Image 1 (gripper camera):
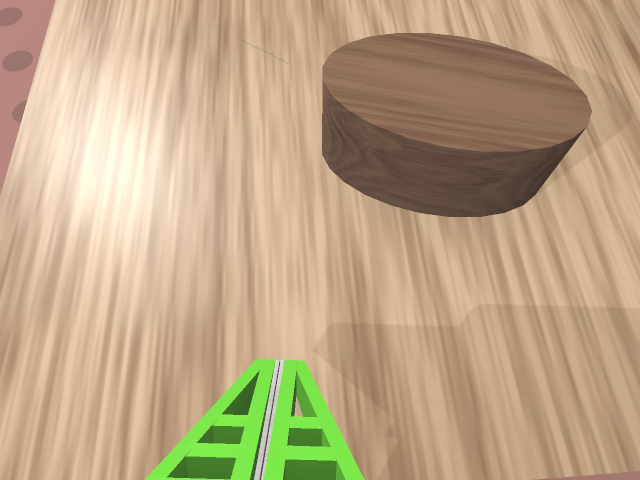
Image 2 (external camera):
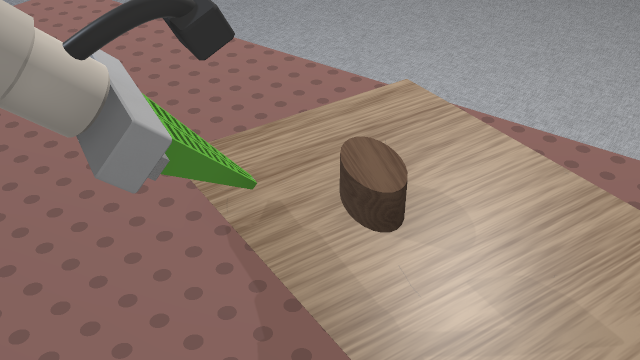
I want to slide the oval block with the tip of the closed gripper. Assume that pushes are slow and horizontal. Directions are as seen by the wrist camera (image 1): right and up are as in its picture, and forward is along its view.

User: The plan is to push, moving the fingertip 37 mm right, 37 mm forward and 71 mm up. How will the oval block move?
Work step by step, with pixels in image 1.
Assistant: The push goes from (280, 370) to (406, 116).
In image 1, it goes mostly up.
The center of mass is at (439, 128). Projected to the push's height, it's at (437, 133).
The push's line passes left of the center of mass.
Pushing up, left of the center of mass, turns it clockwise.
Answer: It slides, and turns clockwise by about 25° (seen from above).

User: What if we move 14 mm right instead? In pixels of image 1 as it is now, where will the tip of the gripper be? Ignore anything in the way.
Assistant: (339, 370)
